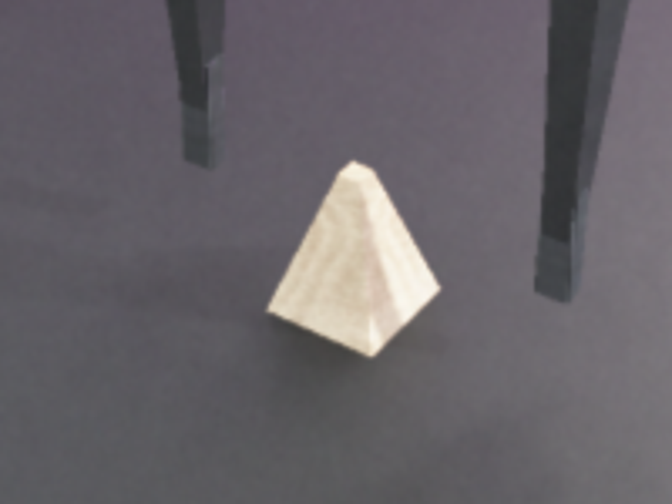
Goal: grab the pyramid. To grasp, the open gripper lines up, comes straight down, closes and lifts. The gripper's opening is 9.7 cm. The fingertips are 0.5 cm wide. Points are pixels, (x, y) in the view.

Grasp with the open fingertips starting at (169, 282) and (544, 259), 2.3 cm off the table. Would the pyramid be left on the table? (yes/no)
yes
